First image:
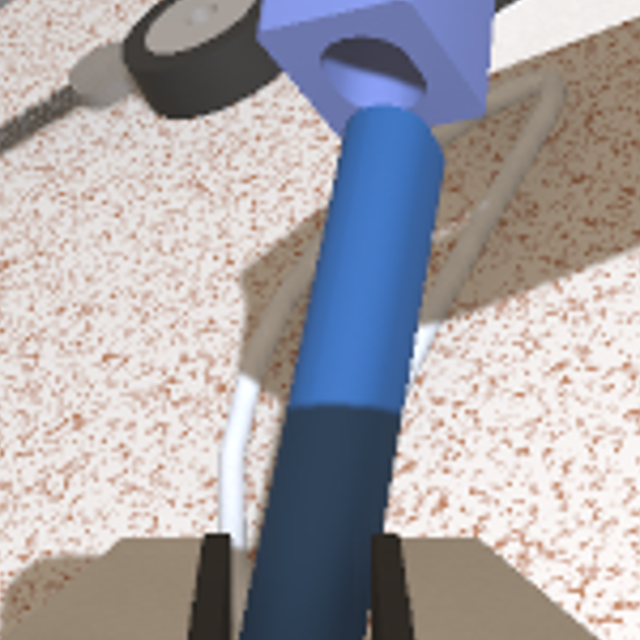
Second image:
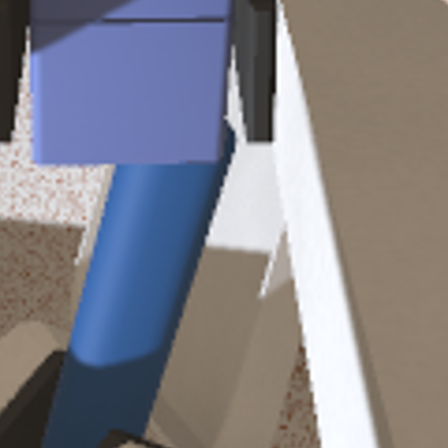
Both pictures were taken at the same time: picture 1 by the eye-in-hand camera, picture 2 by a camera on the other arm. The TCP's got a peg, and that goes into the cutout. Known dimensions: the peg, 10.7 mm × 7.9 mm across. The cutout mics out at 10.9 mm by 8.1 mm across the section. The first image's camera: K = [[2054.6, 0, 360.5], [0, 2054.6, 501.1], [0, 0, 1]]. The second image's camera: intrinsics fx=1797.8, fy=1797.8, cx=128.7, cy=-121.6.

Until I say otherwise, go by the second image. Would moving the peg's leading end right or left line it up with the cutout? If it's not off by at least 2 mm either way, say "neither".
Left
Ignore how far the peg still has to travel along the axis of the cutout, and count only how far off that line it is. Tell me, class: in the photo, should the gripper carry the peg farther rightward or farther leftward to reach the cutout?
It should carry it farther leftward.
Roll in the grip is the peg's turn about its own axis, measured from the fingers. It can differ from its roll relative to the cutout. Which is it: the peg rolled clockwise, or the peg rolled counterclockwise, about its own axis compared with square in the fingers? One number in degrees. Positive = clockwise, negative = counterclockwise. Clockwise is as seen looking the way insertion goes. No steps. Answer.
-26
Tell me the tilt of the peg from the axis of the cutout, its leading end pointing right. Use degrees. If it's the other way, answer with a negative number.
9
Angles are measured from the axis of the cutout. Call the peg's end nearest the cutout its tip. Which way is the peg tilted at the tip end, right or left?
Right
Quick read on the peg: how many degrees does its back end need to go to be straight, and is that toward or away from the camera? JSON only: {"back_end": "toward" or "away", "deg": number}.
{"back_end": "away", "deg": 2}
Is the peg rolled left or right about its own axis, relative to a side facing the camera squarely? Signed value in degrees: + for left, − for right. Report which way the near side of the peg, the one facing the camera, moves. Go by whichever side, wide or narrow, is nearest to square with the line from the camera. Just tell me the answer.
-17
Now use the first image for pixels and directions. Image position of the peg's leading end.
[395, 147]
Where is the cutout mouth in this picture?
[373, 75]
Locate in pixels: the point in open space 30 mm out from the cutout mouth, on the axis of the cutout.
[339, 382]
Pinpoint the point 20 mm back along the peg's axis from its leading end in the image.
[361, 325]
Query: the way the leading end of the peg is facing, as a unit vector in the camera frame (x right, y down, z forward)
[0.15, -0.83, 0.54]
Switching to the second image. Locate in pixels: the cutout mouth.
[124, 105]
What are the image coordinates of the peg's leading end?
[181, 132]
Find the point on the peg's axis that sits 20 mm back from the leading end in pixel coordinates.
[141, 270]
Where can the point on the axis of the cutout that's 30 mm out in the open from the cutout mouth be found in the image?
[119, 307]
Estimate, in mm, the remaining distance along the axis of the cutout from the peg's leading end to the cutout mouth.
4.0 mm
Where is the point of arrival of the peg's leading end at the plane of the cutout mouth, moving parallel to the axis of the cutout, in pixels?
[183, 103]
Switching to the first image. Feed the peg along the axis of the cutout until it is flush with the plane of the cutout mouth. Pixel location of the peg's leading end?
[399, 110]
